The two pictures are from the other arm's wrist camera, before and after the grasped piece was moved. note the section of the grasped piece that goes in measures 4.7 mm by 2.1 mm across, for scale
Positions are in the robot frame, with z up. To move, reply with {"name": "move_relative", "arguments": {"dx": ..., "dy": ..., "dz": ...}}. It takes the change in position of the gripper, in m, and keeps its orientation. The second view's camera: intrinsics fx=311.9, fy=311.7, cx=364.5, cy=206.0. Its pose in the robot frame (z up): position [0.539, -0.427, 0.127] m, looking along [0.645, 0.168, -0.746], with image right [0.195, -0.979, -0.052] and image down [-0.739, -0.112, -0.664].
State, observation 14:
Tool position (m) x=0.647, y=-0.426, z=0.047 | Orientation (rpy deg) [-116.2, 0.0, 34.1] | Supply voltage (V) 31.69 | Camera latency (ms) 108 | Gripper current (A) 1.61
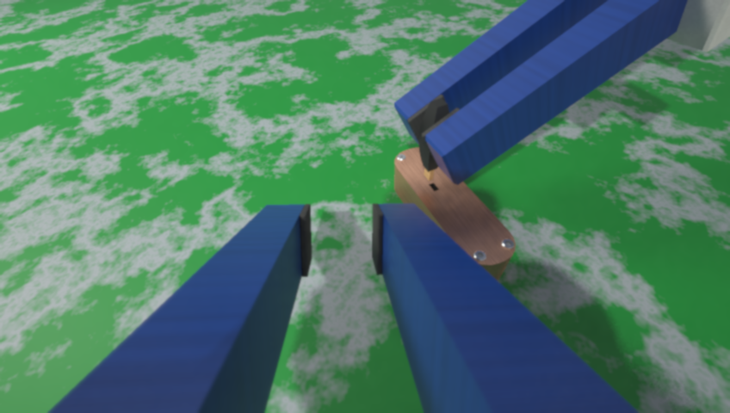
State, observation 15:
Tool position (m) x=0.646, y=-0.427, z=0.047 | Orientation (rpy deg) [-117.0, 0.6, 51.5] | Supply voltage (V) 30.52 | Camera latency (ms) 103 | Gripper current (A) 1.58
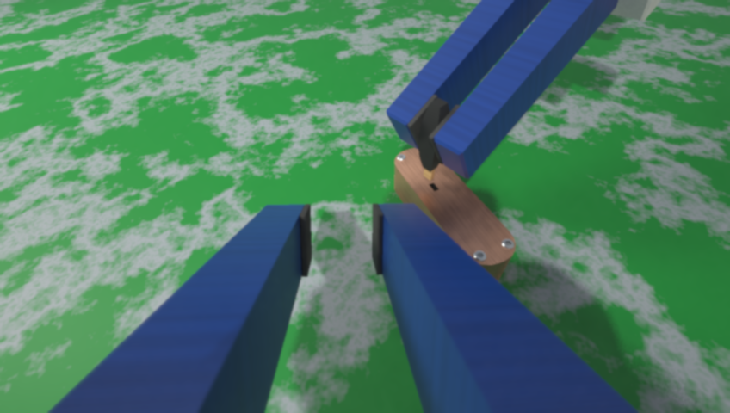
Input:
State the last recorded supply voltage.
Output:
30.52 V
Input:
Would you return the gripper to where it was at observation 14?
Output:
{"name": "move_relative", "arguments": {"dx": 0.001, "dy": 0.001, "dz": 0.000}}
